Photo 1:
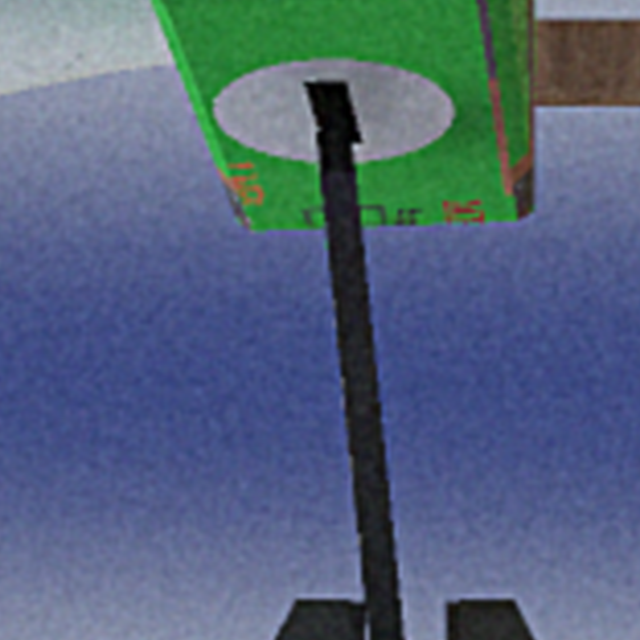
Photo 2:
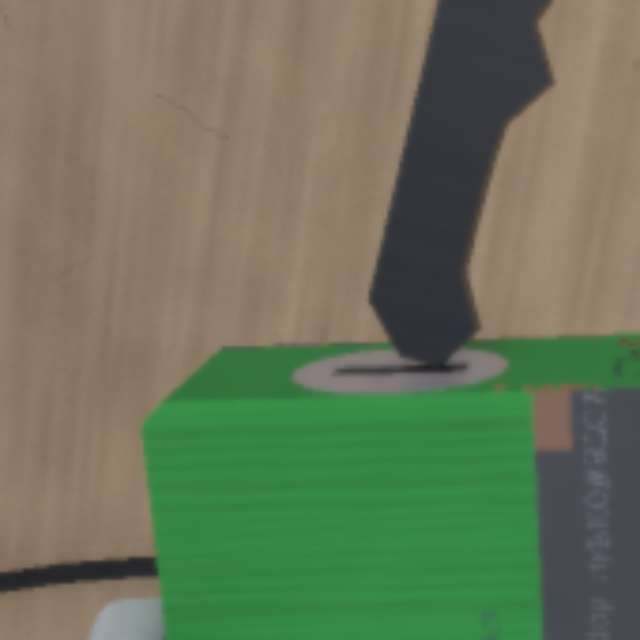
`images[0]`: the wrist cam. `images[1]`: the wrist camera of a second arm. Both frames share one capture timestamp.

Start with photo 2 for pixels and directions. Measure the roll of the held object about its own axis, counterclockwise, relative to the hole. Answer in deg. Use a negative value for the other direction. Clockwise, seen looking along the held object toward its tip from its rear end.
-6
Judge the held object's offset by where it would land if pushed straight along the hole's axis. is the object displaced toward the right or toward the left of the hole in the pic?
toward the right
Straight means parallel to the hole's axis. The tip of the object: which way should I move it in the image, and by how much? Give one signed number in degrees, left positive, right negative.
-18°
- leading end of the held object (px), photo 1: (332, 132)
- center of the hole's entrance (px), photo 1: (333, 112)
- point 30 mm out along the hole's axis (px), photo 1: (328, 588)
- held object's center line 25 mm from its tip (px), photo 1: (375, 538)
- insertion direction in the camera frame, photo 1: [0.01, -0.97, 0.22]
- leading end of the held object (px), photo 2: (421, 360)
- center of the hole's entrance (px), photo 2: (400, 370)
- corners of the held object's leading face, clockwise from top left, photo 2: (399, 356), (407, 353), (443, 364), (436, 367)
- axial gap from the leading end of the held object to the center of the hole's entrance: 0.6 mm
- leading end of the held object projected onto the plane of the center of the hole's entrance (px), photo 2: (422, 370)
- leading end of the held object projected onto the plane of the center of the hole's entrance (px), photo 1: (332, 123)
